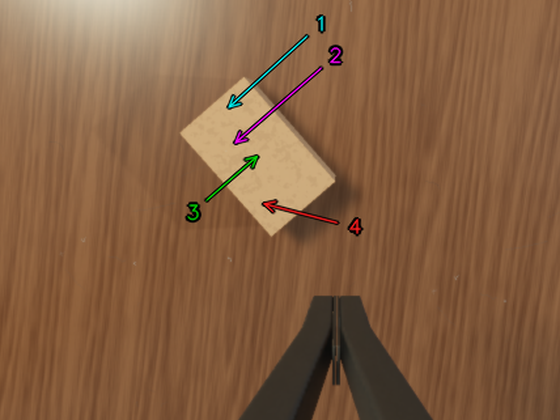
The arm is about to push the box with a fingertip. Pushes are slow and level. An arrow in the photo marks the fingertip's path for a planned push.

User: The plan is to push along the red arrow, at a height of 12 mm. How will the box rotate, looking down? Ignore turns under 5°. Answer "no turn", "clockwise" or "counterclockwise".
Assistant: clockwise
